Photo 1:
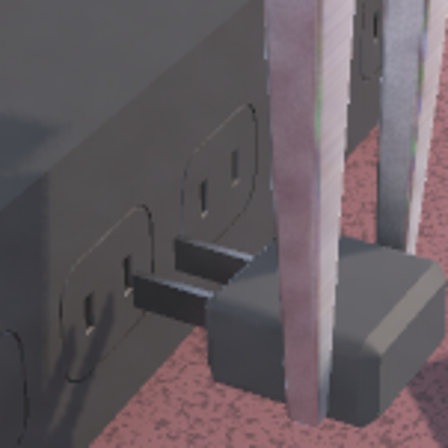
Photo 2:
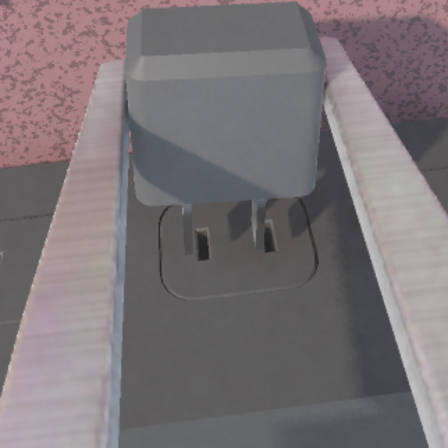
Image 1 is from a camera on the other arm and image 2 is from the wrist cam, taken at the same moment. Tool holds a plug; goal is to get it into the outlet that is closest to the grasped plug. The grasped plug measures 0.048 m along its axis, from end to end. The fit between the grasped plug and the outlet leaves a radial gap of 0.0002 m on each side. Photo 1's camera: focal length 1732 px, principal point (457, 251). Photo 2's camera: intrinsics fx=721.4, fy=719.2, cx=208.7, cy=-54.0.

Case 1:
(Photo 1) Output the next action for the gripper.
Swing the plug's rear end 4° farther from the camera, pivoting on its tip. Move the plug 5.9 mm down in the image and 1.3 mm farther from the camera. Then slide it straight in.
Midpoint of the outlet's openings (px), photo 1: (109, 293)
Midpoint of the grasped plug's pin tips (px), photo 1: (155, 269)
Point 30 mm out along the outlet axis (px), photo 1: (271, 339)
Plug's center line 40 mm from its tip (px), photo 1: (370, 334)
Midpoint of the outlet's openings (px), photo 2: (235, 239)
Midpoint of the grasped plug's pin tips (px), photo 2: (222, 238)
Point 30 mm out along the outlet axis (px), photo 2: (226, 122)
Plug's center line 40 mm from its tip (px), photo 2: (223, 67)
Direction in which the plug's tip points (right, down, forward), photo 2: [0.01, 0.87, 0.50]
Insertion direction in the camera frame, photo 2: [0.07, 0.87, 0.48]
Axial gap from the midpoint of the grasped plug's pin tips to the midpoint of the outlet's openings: 7.4 mm
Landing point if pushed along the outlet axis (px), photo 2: (225, 265)
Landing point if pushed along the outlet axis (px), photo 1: (115, 258)
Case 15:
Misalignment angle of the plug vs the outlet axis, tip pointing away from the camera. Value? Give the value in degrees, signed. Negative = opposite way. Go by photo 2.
1
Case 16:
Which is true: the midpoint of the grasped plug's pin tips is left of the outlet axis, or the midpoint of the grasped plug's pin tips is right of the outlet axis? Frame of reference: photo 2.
Left
